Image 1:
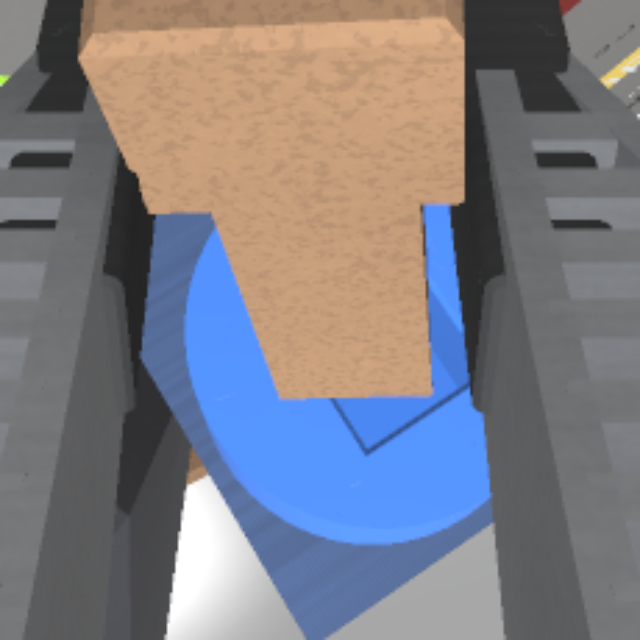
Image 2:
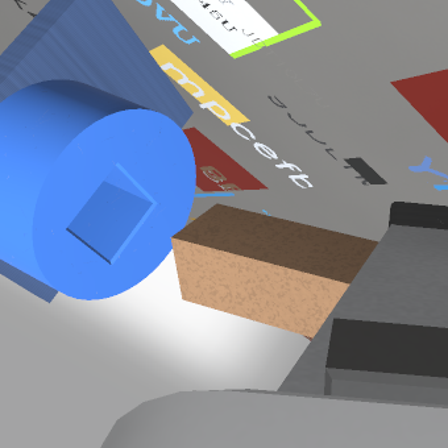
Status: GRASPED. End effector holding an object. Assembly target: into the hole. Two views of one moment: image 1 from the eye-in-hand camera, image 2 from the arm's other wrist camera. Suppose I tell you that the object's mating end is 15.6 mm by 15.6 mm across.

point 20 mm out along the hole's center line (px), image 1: (397, 311)
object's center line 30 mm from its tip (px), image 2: (322, 283)
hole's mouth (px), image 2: (114, 215)
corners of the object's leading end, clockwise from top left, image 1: (281, 256), (426, 251), (432, 395), (279, 399)
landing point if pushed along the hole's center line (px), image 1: (346, 376)
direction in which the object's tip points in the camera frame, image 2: [-0.92, -0.21, 0.32]
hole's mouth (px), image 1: (387, 347)
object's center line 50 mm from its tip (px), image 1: (312, 104)
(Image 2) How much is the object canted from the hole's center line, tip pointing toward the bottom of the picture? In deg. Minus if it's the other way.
9
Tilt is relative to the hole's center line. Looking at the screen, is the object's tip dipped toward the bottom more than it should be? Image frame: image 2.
Yes
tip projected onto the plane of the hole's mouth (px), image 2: (99, 203)
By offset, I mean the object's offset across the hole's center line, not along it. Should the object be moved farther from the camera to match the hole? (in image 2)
Yes
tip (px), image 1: (354, 323)
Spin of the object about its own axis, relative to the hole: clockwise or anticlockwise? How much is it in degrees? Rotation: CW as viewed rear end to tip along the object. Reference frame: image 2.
clockwise, 32°
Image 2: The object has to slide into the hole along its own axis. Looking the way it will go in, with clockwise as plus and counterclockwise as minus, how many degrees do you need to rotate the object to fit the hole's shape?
-32°
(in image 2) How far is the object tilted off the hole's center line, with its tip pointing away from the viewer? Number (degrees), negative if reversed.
-1
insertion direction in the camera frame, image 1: [0.00, 0.40, 0.92]
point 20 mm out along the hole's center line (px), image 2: (177, 245)
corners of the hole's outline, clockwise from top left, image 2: (117, 166), (154, 204), (112, 262), (69, 228)
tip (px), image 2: (199, 250)
